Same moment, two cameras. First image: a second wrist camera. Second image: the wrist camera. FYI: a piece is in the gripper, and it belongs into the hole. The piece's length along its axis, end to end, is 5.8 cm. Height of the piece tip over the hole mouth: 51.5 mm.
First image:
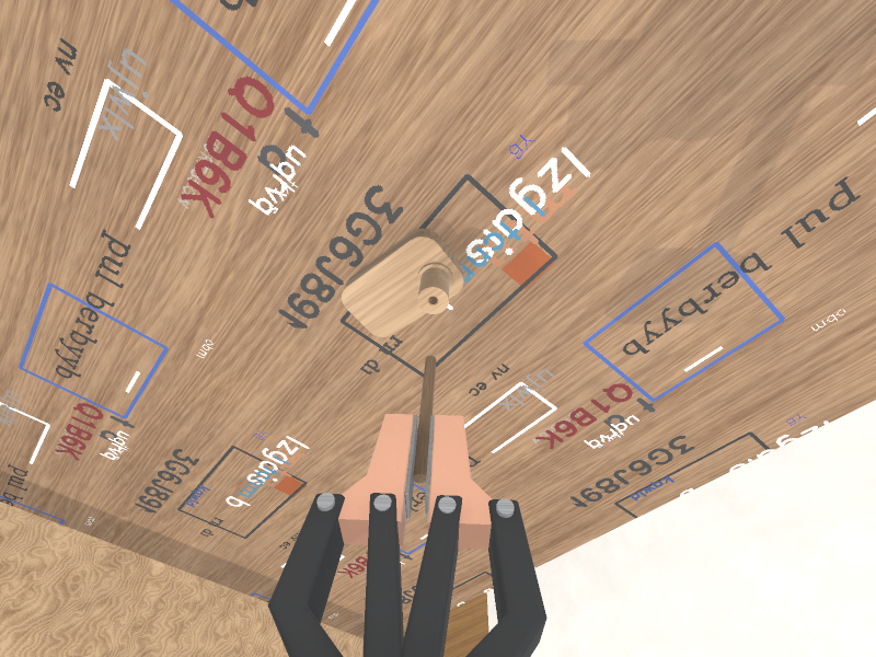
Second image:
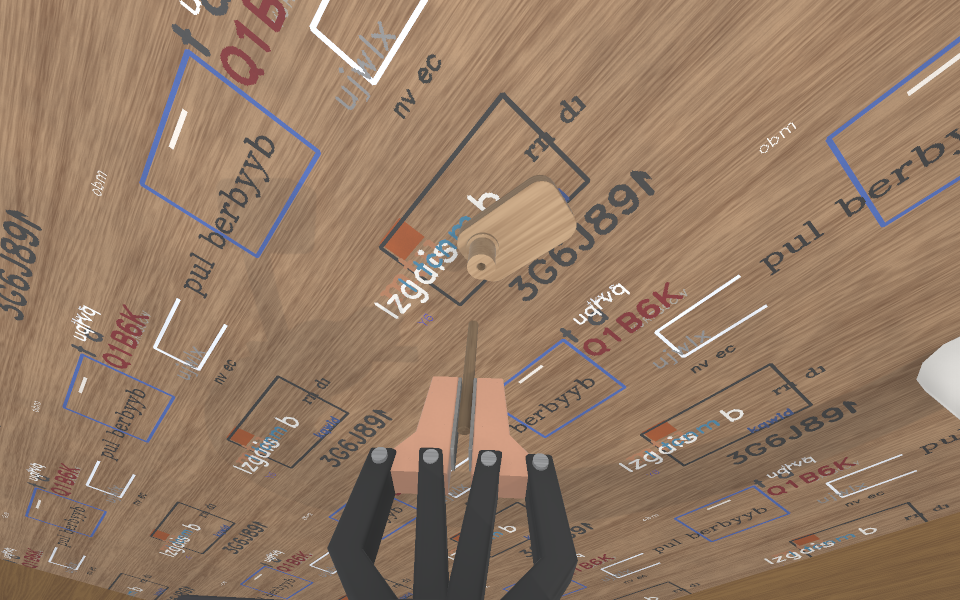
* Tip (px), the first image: (430, 359)
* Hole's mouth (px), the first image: (433, 300)
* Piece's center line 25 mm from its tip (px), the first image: (427, 401)
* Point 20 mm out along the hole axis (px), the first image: (431, 321)
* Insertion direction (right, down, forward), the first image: [0.04, -0.56, 0.83]
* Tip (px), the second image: (473, 324)
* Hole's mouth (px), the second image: (481, 267)
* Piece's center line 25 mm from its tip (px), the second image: (470, 361)
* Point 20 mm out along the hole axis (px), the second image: (479, 285)
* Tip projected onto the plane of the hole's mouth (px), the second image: (478, 269)
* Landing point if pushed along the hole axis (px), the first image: (436, 298)
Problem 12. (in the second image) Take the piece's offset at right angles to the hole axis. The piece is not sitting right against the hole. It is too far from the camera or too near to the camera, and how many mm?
Too far from the camera, by 1.7 mm.
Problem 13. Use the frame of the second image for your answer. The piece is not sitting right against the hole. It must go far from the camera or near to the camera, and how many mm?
Near to the camera, by 1.7 mm.
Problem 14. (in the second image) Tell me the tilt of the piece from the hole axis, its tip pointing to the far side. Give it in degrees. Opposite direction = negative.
0
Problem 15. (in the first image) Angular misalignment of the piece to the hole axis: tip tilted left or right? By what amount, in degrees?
0°
